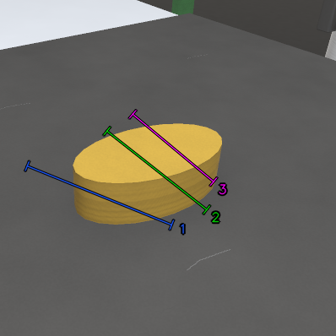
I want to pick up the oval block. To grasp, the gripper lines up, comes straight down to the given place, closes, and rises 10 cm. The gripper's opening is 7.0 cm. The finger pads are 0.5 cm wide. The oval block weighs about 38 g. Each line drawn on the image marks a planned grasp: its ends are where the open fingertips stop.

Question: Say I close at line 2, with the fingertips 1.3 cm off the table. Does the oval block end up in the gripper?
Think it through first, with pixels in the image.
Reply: Open fingertips: [106, 131] and [206, 209]
Way in: clear.
The fingers overlap it by 0.7 cm from their tips.
Width at the pads: 3.8 cm
Once gripped, the pads press on it head-on.
Weight: about 38 g
Center of mass: [150, 170], 0.1 cm horizontally from the middle of where it's gripped
The pads can hold that.
Answer: Yes.
